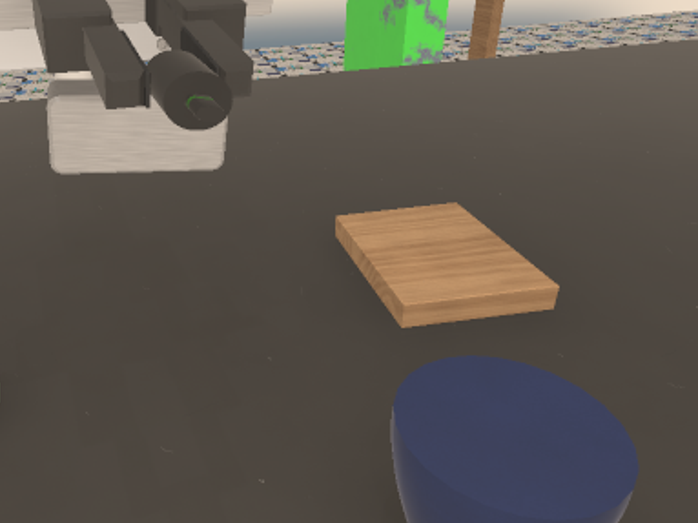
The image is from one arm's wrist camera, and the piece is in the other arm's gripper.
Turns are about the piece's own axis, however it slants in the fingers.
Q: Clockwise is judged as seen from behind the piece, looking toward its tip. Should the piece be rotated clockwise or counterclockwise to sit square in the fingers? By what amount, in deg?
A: 12° clockwise
